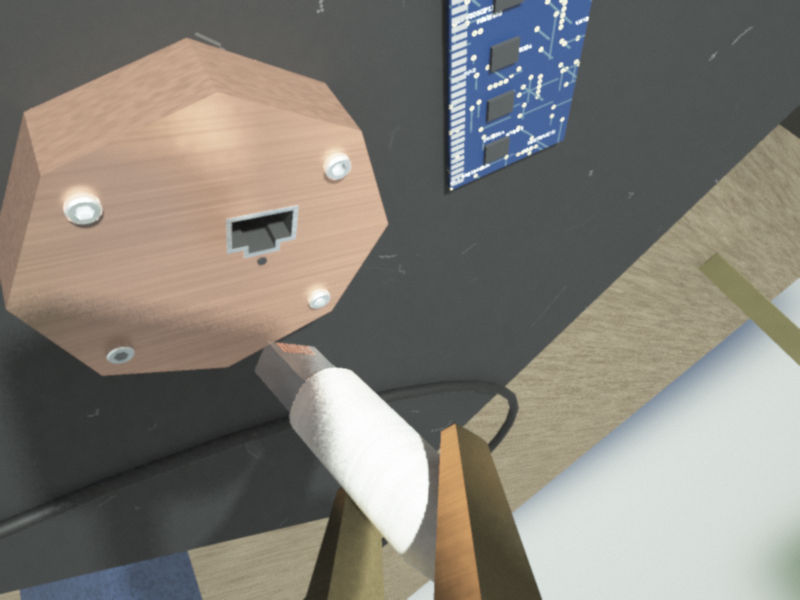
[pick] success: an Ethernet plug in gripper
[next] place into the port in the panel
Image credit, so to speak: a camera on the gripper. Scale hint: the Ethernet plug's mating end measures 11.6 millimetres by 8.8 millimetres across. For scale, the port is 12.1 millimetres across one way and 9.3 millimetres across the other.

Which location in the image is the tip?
[284, 357]
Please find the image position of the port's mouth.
[262, 229]
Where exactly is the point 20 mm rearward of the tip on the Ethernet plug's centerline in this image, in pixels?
[338, 414]
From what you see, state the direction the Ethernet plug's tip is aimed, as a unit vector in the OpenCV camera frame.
[-0.61, -0.43, 0.66]
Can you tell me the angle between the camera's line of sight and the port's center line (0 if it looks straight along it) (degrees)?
47
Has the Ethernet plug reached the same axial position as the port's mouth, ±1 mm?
no
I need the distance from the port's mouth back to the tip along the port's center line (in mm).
17
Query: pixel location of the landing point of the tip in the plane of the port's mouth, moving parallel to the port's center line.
[254, 295]
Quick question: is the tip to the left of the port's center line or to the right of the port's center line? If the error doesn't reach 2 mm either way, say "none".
left
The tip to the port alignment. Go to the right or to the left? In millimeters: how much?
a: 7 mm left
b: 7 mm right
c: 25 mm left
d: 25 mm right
b
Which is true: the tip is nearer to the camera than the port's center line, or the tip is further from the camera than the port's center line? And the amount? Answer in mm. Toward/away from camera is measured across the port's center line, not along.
18 mm further
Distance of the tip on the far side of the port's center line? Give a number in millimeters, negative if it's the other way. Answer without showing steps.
18
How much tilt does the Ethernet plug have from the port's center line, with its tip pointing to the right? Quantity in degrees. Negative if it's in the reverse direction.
-12
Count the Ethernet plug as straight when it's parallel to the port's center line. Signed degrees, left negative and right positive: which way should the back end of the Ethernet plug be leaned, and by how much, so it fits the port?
-12°
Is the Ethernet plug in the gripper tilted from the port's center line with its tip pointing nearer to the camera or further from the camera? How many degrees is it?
16° further
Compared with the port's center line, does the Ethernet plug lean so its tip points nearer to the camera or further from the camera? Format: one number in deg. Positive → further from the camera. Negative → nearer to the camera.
16
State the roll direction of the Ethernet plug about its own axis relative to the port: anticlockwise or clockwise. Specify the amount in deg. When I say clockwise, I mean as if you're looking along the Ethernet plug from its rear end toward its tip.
30° clockwise
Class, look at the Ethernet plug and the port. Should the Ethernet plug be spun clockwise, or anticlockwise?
anticlockwise
